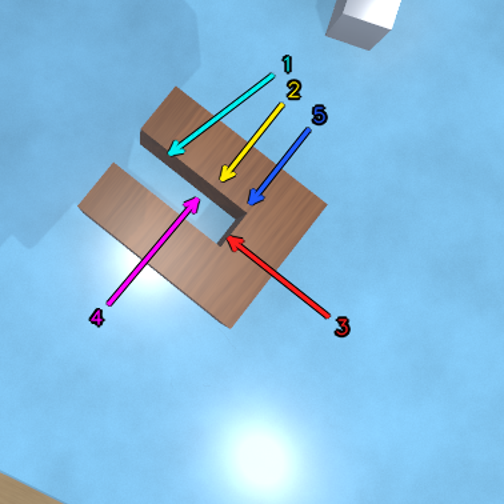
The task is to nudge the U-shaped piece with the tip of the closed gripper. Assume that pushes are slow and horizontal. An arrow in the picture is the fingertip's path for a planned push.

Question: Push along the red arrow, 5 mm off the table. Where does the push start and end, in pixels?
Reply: From (327, 316) to (229, 238)

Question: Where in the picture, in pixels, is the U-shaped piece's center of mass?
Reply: (203, 213)

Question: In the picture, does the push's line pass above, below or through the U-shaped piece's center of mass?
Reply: Through it

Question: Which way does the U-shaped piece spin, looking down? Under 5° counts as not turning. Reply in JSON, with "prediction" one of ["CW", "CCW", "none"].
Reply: {"prediction": "none"}
